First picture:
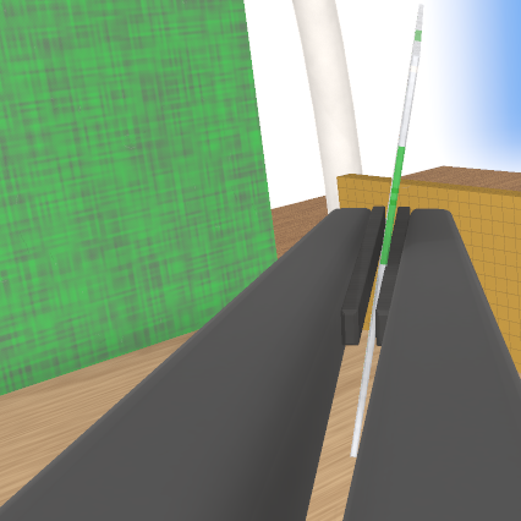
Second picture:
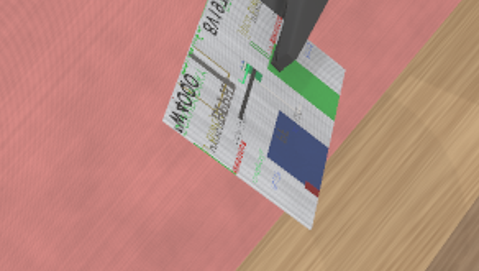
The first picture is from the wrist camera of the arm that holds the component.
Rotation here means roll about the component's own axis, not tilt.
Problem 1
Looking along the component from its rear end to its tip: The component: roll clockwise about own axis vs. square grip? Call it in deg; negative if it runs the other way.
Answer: 9
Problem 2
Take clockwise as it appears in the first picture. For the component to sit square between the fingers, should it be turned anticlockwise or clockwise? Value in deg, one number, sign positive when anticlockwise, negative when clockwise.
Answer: 9
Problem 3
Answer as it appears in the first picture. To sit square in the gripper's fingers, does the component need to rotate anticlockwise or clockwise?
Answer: anticlockwise
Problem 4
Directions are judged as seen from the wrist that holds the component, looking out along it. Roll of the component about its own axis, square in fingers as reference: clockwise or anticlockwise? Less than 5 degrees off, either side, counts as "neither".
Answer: clockwise
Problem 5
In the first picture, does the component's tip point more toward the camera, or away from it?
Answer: away
